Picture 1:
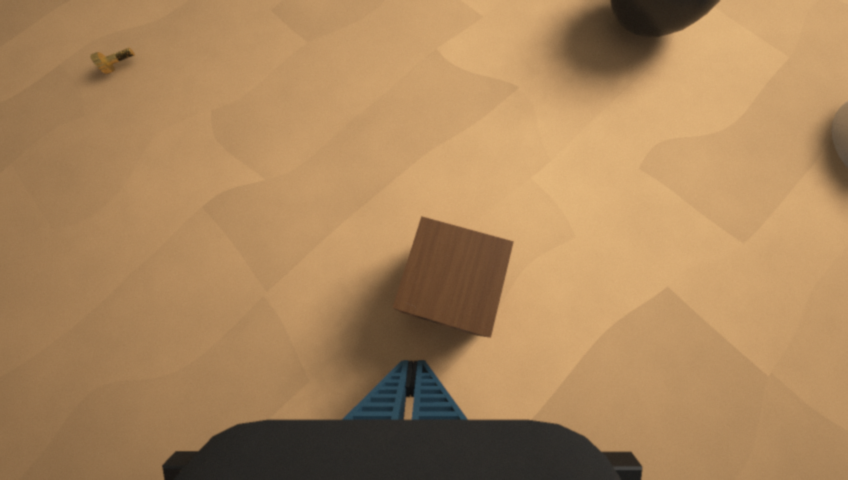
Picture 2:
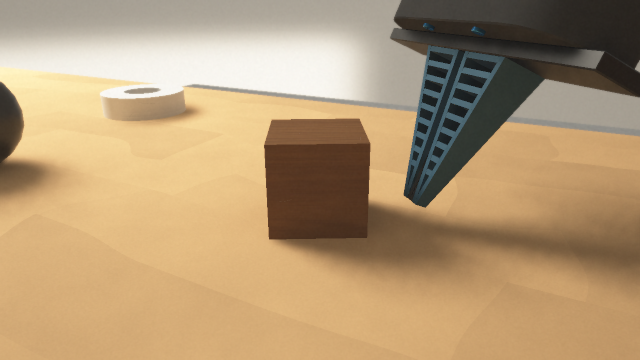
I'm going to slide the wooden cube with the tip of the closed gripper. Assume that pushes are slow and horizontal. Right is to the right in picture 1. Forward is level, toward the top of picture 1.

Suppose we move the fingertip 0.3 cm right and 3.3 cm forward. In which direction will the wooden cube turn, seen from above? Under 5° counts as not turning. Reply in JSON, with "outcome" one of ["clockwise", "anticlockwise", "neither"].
{"outcome": "clockwise"}

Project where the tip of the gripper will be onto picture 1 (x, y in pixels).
(420, 295)

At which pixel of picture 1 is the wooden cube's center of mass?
(451, 280)
